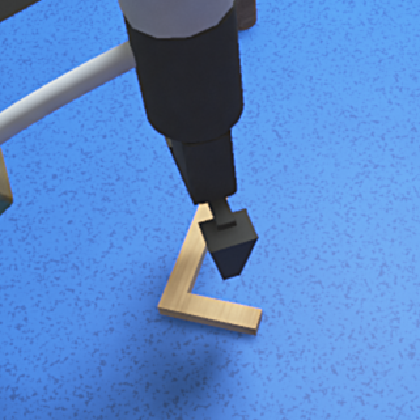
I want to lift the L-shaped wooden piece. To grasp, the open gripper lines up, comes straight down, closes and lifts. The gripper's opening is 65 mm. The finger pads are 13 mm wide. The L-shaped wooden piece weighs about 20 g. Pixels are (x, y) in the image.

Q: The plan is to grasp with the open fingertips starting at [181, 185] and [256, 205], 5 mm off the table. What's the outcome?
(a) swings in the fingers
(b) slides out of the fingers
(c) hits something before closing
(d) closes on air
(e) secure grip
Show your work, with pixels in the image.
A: Way in: clear.
The fingers overlap it by 6 mm from their tips.
Width at the pads: 17 mm
Once gripped, the pads press on it head-on.
Weight: about 20 g
Center of mass: [203, 266], 70 mm horizontally from the middle of where it's gripped
The pads can hold that.
Answer: e
